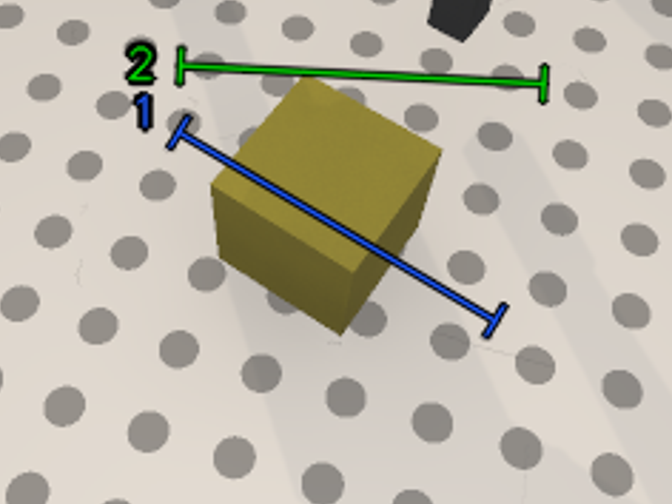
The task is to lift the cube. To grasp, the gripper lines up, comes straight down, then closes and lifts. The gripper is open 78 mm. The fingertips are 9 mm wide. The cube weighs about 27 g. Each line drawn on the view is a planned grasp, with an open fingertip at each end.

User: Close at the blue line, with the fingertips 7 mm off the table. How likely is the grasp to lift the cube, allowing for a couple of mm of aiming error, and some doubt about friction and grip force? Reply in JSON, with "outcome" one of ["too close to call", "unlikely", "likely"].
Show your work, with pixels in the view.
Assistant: Open fingertips: (179, 132) and (495, 320)
Way in: clear.
The fingers overlap it by 24 mm from their tips.
Width at the pads: 30 mm
Once gripped, the pads press on it head-on.
Weight: about 27 g
Center of mass: (323, 207), 2 mm horizontally from the middle of where it's gripped
The pads can hold that.
Answer: {"outcome": "likely"}
